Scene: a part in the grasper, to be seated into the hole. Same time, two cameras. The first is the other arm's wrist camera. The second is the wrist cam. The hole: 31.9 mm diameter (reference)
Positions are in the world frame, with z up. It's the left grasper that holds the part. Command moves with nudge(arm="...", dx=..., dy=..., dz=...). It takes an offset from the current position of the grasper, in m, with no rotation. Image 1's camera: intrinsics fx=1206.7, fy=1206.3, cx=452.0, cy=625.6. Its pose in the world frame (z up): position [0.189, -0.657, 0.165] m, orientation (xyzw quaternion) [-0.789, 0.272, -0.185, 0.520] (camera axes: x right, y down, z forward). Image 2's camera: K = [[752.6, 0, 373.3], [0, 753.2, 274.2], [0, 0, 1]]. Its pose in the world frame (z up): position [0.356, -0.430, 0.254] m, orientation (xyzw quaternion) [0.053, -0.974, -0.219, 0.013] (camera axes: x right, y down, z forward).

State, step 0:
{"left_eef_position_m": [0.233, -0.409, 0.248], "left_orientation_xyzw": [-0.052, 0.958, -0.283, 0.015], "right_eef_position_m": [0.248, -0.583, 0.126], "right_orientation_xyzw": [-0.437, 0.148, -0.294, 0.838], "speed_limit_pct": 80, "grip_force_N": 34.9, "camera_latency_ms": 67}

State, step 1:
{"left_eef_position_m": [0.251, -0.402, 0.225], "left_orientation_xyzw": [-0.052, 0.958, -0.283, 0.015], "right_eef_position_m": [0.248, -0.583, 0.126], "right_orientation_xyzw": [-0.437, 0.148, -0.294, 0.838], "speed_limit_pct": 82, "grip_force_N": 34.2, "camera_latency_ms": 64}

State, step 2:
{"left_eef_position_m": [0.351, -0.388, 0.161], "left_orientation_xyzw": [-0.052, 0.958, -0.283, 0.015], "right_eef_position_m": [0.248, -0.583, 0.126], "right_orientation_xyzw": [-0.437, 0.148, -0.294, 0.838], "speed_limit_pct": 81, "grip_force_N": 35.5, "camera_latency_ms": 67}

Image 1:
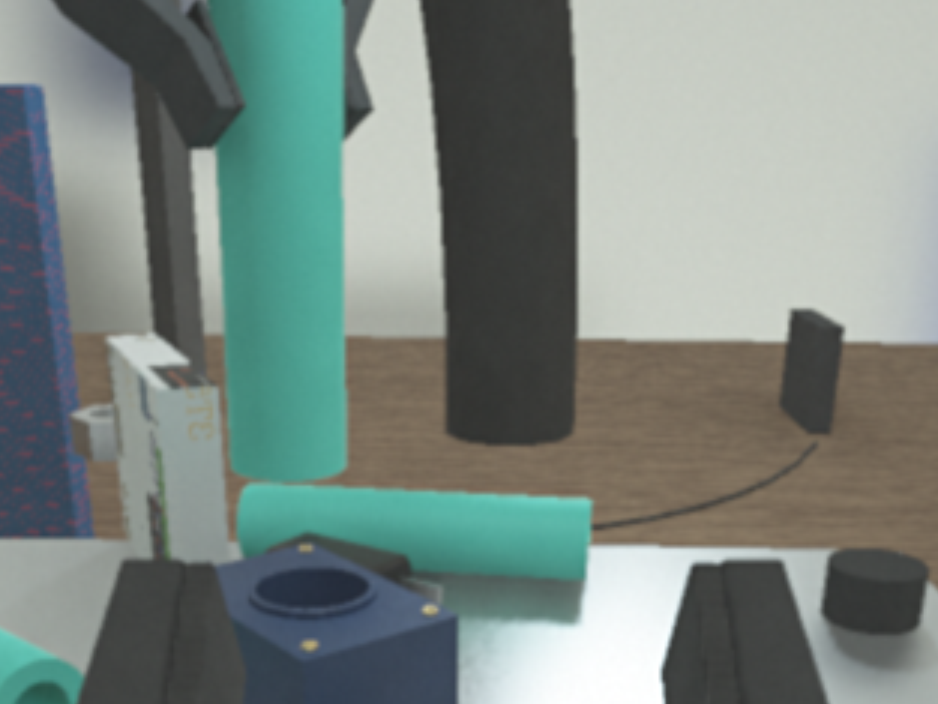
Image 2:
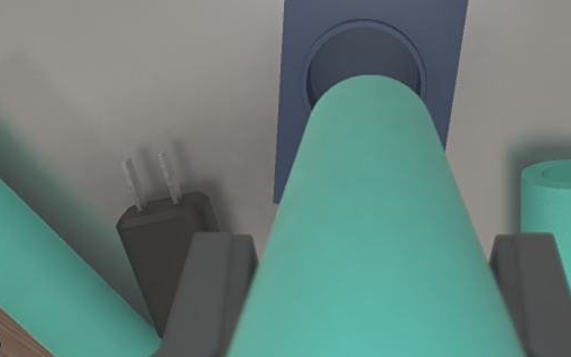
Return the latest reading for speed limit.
81%

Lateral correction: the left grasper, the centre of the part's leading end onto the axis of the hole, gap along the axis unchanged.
nudge(arm="left", dx=0.003, dy=-0.006, dz=0.000)

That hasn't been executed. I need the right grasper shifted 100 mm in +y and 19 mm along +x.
nudge(arm="right", dx=0.019, dy=0.100, dz=0.000)
